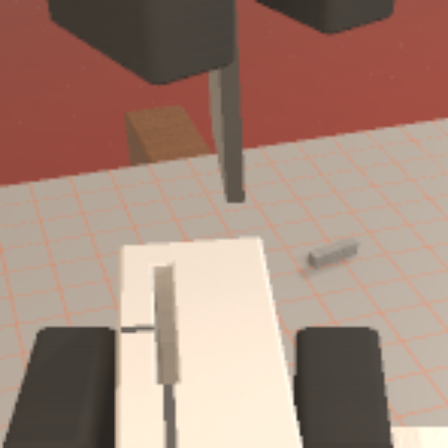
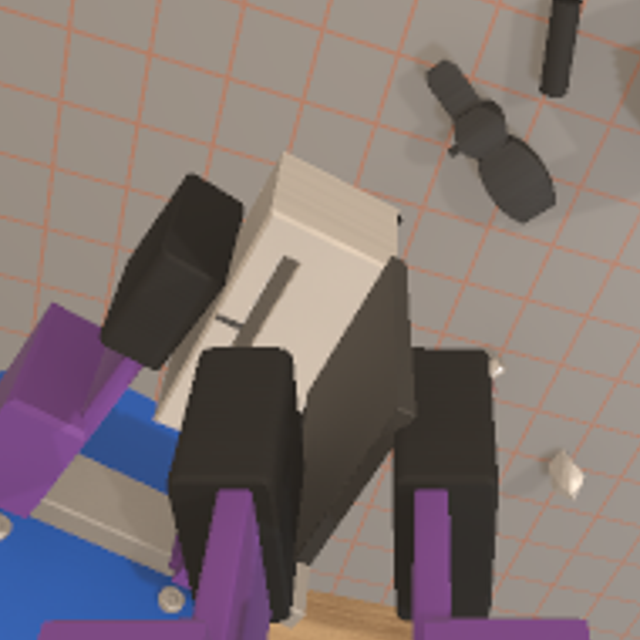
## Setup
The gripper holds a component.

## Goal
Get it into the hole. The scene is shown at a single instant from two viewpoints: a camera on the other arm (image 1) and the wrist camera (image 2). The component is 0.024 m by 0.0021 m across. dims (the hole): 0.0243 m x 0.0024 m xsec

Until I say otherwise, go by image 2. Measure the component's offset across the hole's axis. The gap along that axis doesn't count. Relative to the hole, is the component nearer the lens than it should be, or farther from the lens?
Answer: Nearer

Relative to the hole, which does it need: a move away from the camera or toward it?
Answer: away

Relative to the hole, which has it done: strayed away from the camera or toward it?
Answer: toward

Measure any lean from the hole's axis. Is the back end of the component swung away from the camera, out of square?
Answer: No

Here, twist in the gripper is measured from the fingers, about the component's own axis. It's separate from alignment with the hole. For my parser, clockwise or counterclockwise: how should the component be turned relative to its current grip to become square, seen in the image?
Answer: counterclockwise

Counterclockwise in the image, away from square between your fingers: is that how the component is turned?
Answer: No

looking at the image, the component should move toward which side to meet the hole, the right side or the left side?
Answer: the left side
